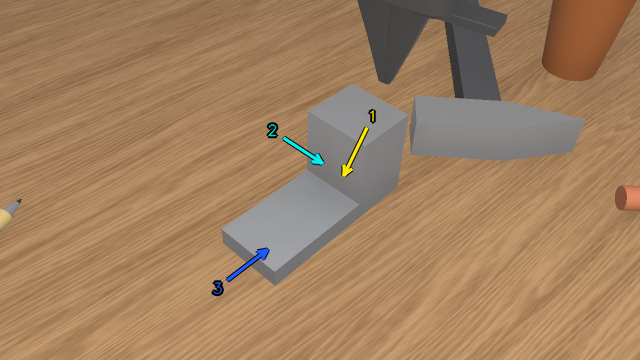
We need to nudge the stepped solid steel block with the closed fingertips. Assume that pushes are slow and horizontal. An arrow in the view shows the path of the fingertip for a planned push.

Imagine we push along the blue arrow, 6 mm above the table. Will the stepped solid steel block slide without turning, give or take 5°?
Yes.

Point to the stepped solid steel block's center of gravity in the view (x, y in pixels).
[337, 170]
